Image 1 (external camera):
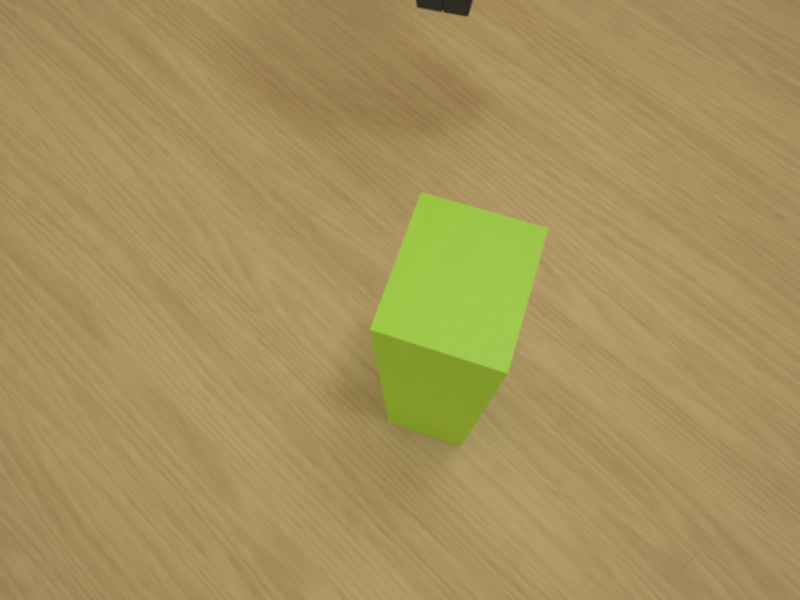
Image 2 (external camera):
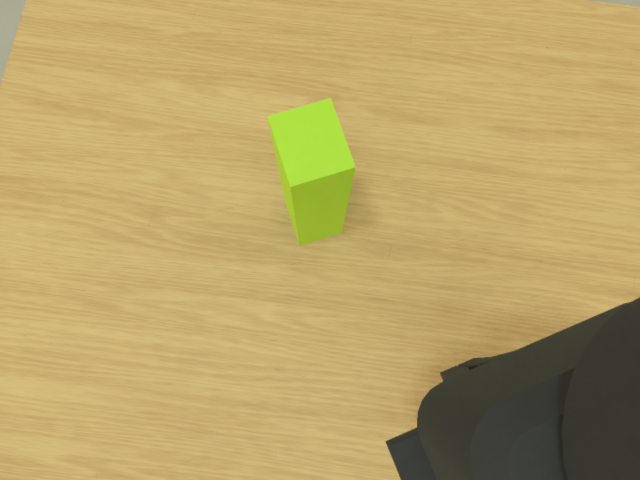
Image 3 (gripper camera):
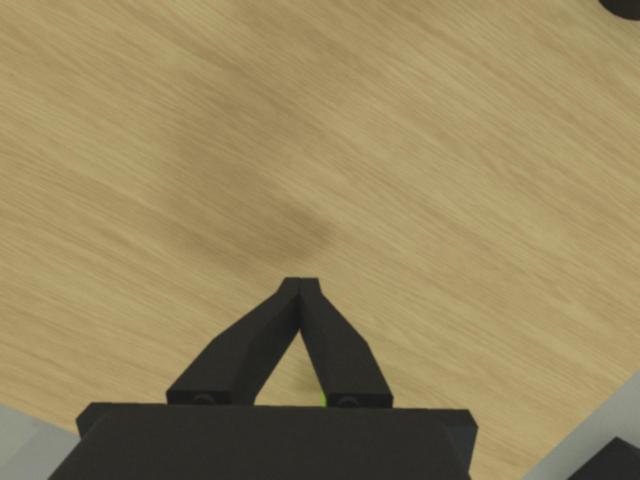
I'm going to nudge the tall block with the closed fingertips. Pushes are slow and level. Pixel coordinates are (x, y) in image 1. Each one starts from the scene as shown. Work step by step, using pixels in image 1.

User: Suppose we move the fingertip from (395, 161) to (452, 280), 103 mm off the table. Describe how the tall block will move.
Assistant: Center of mass: (446, 353)
The push is 103 mm up, and the edge of the base is 22 mm past the center of mass.
Tipping takes table friction over about 0.2, and most tables have more.
Answer: It starts to tip over.

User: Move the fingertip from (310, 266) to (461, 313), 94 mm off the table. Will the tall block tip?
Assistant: Center of mass: (446, 353)
The push is 94 mm up, and the edge of the base is 14 mm past the center of mass.
Tipping takes table friction over about 0.1, and most tables have more.
Answer: Yes
